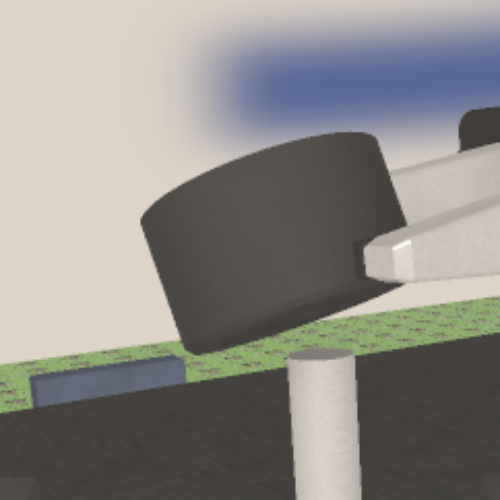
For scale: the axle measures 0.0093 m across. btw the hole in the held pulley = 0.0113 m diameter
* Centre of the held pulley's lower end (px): (305, 315)
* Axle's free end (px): (320, 354)
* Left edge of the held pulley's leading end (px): (188, 356)
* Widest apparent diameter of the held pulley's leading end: 251 px
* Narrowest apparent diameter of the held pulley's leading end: 21 px
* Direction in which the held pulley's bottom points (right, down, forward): [0.33, 0.94, -0.02]
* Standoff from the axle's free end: 0.007 m
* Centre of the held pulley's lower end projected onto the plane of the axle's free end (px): (308, 365)
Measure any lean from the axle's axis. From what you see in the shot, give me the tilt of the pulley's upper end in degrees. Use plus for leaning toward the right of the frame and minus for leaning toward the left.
-16°
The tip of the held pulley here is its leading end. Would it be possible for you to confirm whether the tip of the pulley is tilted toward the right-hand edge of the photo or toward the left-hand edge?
It is tilted toward the right-hand edge.
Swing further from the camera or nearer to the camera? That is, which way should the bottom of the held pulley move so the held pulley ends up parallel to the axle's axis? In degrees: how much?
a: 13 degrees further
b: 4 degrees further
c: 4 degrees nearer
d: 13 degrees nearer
a
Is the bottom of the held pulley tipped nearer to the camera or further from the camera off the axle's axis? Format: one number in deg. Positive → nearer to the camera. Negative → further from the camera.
13
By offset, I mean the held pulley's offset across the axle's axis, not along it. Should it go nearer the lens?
No
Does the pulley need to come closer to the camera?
No.
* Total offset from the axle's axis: 0.007 m
